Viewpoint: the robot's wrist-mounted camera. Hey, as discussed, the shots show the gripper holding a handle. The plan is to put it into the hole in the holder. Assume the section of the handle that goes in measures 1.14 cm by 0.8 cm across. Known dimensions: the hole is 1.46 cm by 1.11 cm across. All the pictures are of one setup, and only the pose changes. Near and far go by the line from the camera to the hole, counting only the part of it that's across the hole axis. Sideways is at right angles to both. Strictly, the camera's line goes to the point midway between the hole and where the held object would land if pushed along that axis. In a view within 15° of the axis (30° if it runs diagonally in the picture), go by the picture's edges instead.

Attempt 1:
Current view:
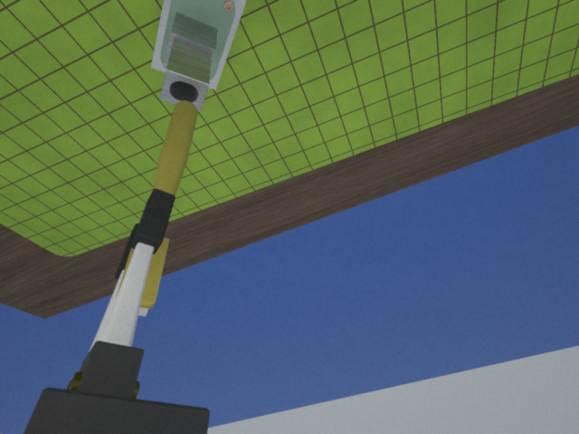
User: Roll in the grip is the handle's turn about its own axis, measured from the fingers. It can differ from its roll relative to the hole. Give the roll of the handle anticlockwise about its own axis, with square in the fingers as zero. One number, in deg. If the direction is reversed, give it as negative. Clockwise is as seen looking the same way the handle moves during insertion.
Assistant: 7
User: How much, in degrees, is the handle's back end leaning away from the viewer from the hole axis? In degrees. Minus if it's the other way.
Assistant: 0
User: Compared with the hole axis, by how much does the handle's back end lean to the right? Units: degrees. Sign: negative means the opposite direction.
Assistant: -4
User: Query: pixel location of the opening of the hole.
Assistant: [184, 92]
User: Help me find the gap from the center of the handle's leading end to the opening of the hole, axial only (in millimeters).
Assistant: 10 mm

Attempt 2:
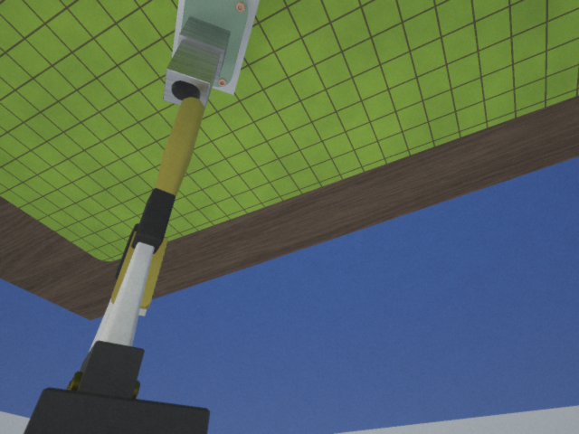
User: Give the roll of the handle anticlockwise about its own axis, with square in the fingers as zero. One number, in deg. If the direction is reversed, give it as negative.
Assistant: 12
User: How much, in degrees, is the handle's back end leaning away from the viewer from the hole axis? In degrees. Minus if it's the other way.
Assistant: 2
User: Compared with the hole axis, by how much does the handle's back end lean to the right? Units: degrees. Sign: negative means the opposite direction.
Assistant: 2
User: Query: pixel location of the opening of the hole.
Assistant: [185, 92]
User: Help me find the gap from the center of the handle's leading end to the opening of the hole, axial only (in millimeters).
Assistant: 6 mm

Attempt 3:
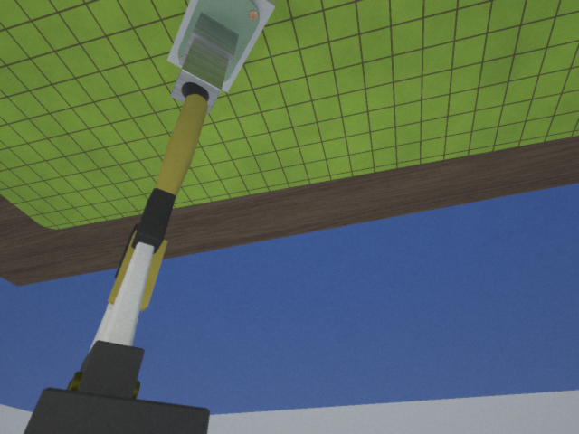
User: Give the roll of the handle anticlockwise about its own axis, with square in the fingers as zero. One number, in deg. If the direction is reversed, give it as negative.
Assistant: 0
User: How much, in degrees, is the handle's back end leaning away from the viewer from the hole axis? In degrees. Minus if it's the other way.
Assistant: 2
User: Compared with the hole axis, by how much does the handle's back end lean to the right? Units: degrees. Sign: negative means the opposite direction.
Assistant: -1
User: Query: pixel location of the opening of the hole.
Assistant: [195, 93]
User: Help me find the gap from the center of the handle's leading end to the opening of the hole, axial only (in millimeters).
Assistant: 10 mm

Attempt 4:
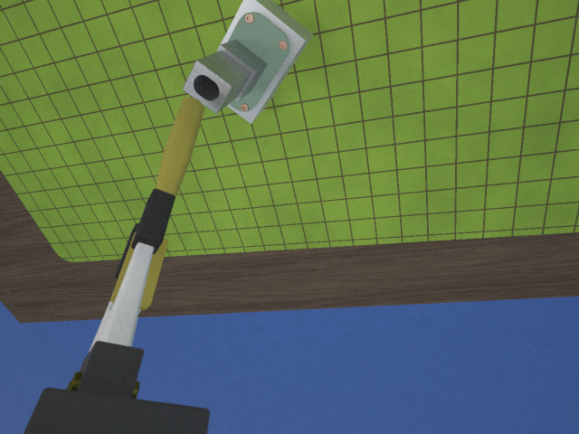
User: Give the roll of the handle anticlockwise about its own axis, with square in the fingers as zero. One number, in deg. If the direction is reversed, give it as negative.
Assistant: 0
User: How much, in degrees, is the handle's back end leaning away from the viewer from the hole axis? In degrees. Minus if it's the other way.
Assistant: 0
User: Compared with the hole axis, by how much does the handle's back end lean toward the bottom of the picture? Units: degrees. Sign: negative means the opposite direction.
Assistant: 21
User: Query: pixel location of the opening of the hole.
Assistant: [206, 88]
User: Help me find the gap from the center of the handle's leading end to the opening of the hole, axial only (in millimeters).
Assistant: 11 mm

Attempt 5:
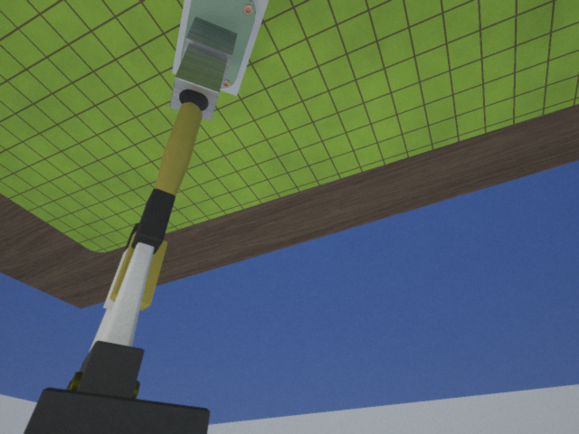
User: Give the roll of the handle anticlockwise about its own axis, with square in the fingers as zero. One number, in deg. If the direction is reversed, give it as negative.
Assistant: -8
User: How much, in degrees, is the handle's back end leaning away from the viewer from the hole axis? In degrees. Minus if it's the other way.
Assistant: -2
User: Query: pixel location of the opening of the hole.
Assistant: [193, 100]
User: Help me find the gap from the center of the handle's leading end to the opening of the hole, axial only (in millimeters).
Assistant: 0 mm

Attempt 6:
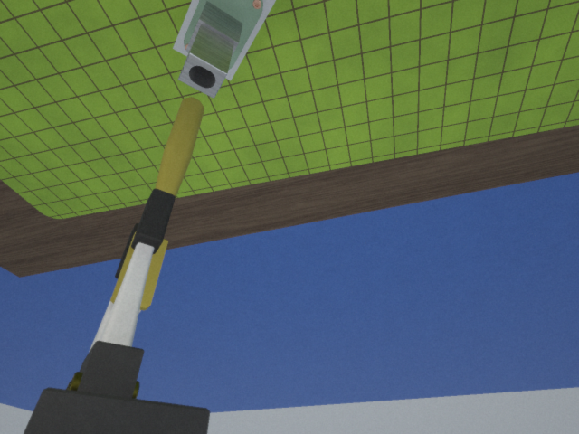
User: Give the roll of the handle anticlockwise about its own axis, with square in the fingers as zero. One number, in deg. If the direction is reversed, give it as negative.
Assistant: 0
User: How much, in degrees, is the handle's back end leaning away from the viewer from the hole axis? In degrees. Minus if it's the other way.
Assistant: 0
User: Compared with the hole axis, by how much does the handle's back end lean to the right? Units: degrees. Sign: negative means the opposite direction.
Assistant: 0
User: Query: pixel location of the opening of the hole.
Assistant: [202, 77]
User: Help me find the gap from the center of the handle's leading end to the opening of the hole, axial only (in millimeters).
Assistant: 24 mm

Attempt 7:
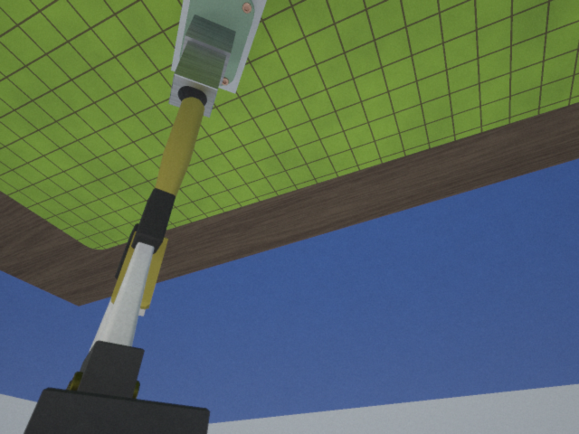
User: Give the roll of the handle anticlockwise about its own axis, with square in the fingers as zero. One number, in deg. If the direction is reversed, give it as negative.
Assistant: 10
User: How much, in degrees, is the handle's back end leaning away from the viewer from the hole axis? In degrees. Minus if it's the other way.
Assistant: 0
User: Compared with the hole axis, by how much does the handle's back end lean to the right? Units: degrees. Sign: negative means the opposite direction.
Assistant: 0
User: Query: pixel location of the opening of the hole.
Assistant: [192, 97]
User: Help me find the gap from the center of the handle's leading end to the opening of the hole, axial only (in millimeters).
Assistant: 3 mm

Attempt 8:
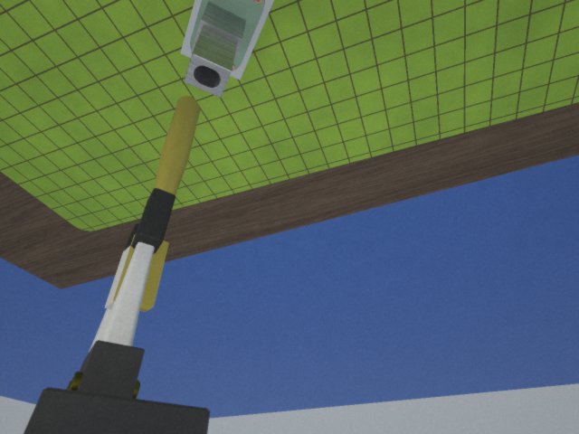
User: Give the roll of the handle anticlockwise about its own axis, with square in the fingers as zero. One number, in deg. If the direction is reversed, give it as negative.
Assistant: -12
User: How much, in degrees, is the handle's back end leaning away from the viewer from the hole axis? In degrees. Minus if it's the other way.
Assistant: 0
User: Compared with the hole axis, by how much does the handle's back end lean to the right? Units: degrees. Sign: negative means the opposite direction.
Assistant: 1
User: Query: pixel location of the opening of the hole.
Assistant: [207, 76]
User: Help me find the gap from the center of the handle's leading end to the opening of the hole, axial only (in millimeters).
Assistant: 24 mm
